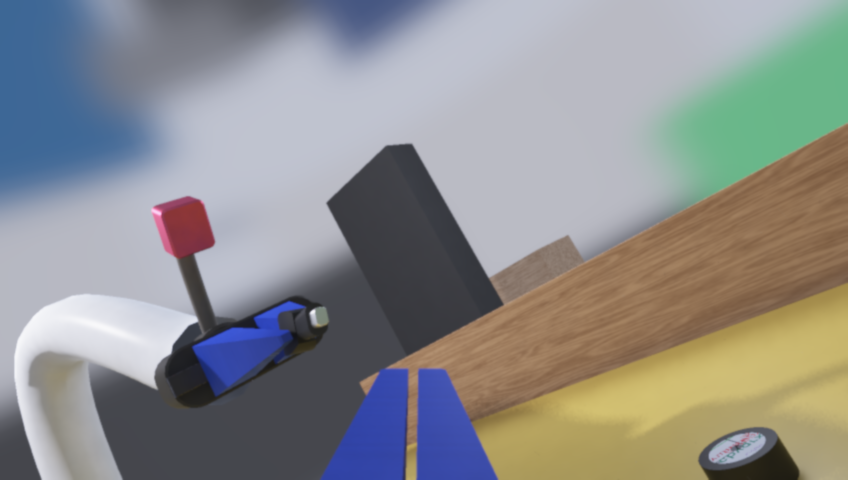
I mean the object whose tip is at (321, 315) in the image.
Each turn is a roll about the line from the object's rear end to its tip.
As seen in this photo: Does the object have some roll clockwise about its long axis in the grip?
yes
